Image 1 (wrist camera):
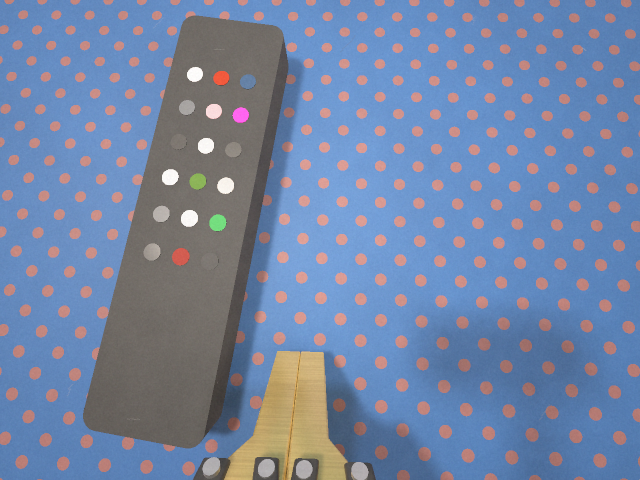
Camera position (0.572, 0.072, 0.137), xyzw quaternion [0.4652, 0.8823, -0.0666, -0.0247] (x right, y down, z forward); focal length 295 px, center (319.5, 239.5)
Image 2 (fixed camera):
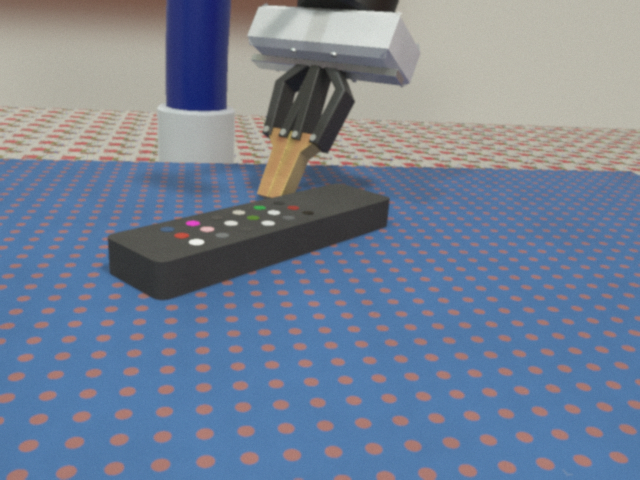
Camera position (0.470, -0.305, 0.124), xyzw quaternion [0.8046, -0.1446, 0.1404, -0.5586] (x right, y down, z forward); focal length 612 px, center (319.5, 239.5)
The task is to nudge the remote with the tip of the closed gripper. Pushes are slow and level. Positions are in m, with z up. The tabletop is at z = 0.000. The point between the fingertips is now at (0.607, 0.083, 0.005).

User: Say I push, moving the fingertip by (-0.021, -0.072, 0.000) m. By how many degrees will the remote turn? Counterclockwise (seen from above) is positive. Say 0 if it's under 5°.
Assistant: -17
